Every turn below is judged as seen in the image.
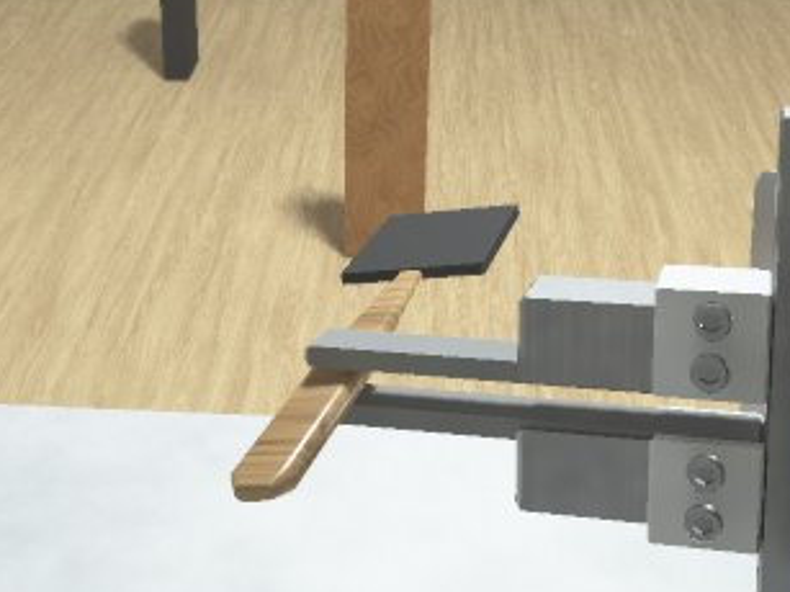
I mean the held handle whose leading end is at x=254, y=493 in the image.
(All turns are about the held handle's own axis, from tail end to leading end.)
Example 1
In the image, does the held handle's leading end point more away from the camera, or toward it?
toward
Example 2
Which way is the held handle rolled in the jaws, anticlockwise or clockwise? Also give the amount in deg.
8° anticlockwise
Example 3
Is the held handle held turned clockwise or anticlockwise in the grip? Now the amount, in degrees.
8° anticlockwise
